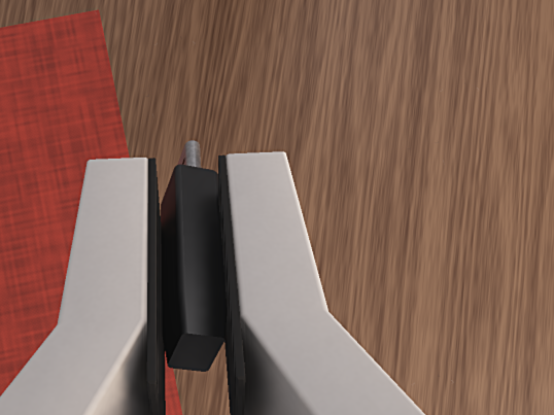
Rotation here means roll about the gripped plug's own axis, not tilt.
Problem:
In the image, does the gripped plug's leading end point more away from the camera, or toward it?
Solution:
Away
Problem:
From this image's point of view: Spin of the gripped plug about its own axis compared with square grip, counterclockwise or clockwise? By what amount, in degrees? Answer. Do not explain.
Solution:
Clockwise, 17°
